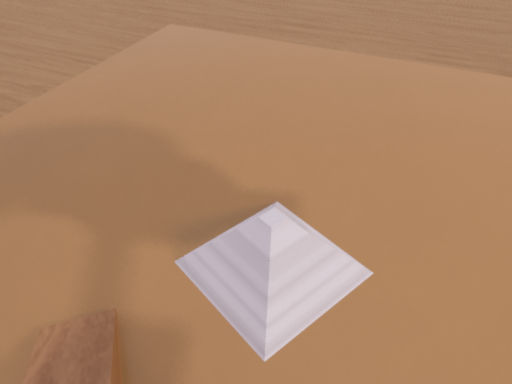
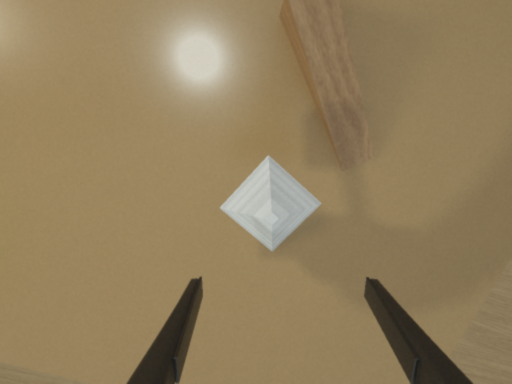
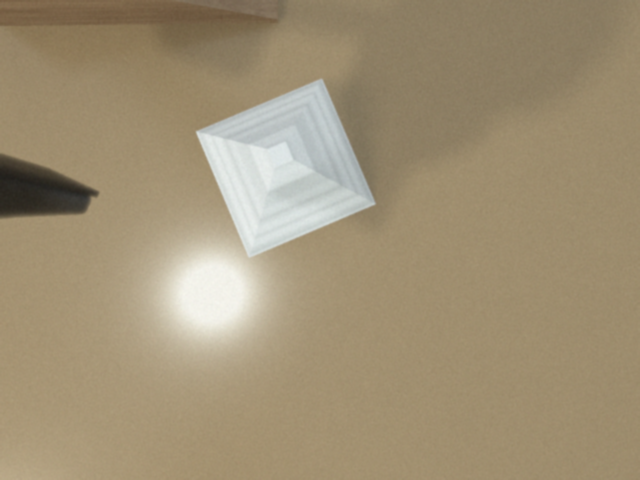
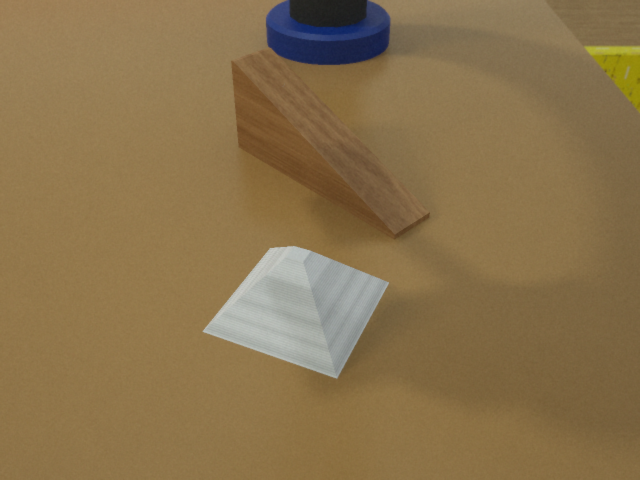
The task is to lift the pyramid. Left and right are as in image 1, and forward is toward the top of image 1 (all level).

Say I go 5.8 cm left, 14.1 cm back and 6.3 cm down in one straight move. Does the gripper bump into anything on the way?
No
